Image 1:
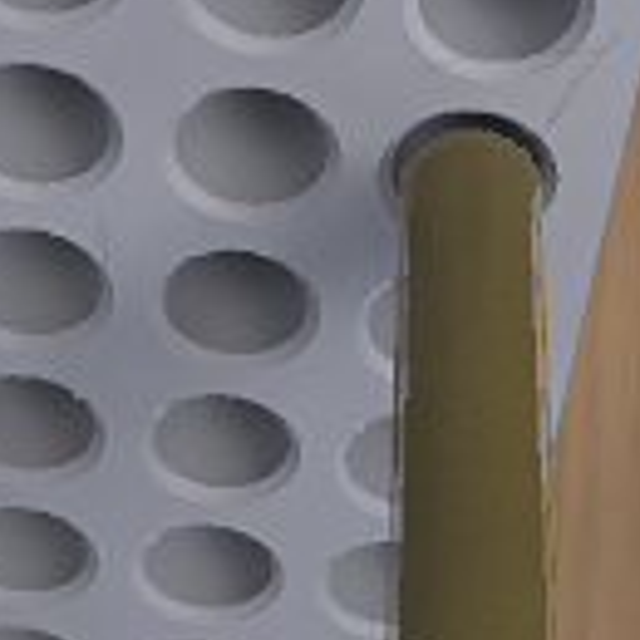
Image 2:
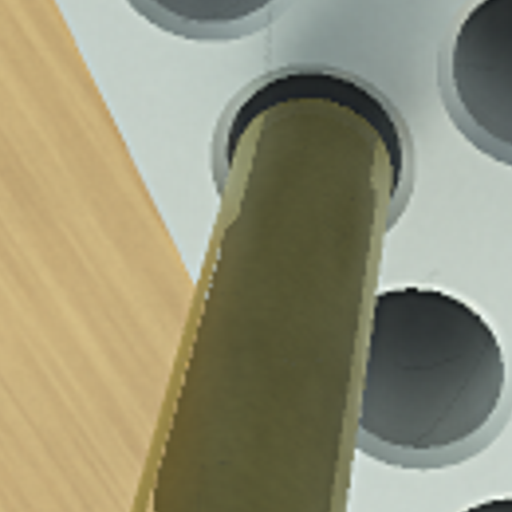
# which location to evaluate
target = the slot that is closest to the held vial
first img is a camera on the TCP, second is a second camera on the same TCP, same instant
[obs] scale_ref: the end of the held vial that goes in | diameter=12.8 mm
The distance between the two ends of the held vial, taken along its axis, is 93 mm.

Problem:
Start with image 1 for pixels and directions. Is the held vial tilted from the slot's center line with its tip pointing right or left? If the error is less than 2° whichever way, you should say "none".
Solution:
none
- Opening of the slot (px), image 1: [467, 179]
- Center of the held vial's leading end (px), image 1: [470, 176]
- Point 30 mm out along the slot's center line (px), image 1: [468, 425]
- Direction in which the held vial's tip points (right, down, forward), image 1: [0.01, -0.59, 0.80]
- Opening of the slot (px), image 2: [312, 161]
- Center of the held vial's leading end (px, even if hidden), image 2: [313, 168]
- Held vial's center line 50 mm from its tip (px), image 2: [243, 496]
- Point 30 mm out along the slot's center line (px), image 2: [275, 336]
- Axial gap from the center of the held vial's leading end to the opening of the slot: 0.2 mm
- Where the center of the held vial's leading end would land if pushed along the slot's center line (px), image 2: [313, 168]
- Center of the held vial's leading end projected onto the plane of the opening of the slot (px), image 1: [470, 175]
